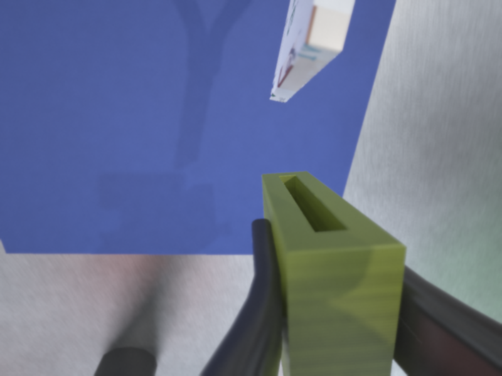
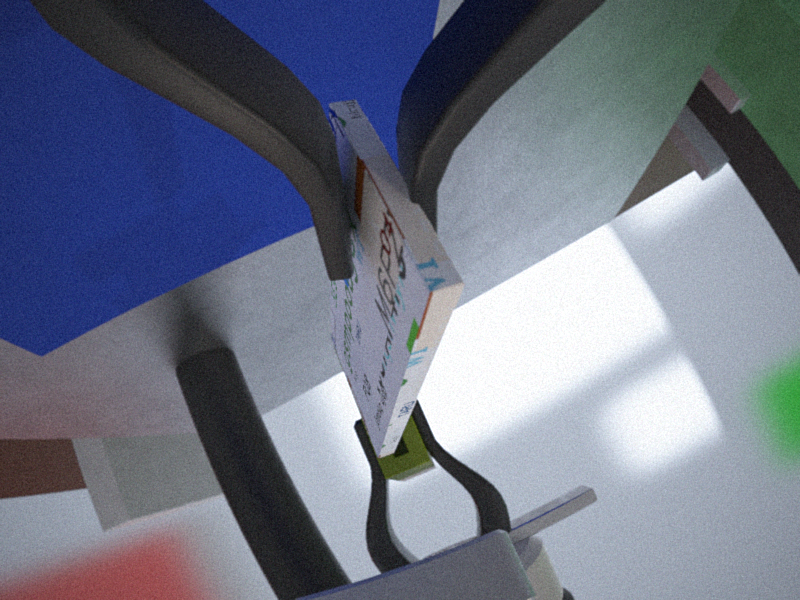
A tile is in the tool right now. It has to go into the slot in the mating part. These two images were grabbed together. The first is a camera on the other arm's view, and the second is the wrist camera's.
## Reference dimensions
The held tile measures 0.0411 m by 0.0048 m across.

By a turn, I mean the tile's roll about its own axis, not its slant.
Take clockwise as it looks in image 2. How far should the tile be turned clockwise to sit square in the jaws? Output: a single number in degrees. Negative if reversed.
15.1
